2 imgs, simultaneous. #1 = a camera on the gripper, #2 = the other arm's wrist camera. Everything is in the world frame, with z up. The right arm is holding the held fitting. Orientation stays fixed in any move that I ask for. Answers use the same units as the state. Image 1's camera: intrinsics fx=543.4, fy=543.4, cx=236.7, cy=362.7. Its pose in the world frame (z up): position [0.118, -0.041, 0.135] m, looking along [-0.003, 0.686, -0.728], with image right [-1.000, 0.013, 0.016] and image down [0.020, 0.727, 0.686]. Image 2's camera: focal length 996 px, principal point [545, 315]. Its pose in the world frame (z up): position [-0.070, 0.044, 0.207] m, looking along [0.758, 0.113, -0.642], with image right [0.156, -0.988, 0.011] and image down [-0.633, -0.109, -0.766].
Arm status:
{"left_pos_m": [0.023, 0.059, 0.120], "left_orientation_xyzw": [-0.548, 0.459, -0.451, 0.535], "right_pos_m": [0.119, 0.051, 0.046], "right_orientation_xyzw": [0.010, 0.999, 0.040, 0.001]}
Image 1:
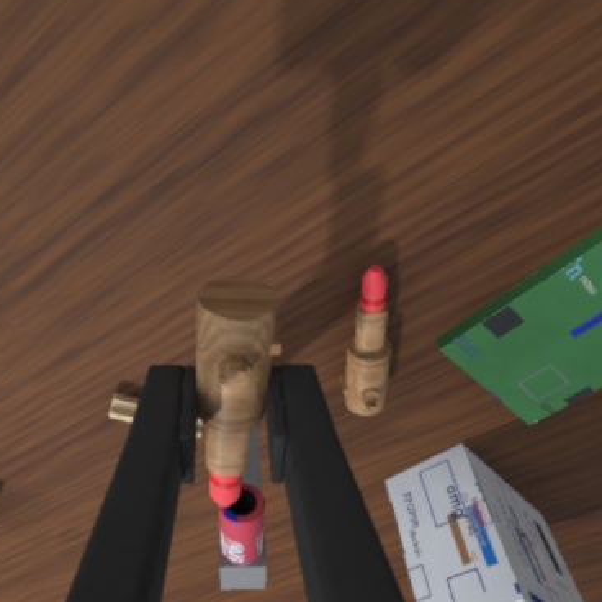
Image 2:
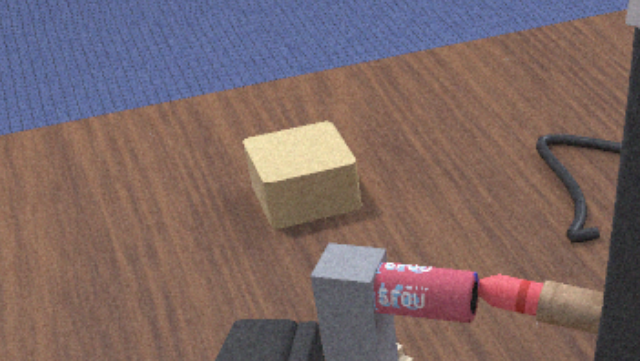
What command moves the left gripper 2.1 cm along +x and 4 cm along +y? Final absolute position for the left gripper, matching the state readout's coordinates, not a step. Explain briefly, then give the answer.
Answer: Now at [0.023, 0.059, 0.120]
Move by [0.021, 0.040, 0.000]
x: 0.023 + 0.021 = 0.044
y: 0.059 + 0.040 = 0.099
z: 0.120 + 0.000 = 0.120
Answer: [0.044, 0.099, 0.120]
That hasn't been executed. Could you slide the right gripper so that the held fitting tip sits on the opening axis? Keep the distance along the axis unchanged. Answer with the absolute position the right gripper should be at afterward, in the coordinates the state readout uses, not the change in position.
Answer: [0.114, 0.051, 0.046]
